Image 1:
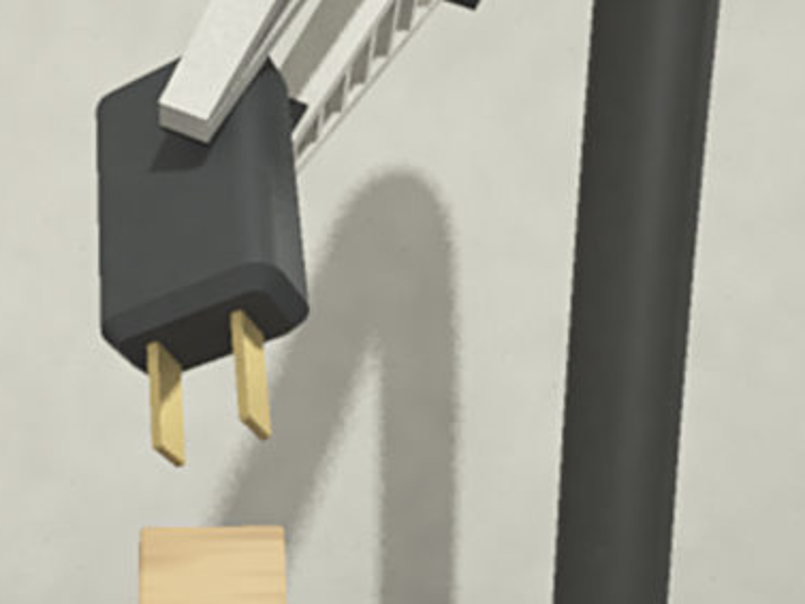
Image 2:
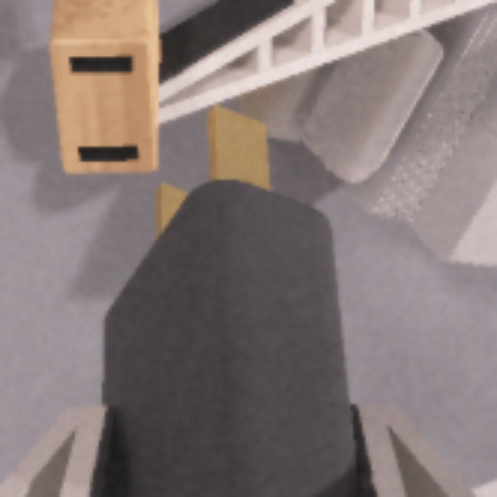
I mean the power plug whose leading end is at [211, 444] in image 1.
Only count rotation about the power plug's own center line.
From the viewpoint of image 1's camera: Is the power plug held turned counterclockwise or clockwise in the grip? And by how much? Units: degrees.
Counterclockwise, 28°
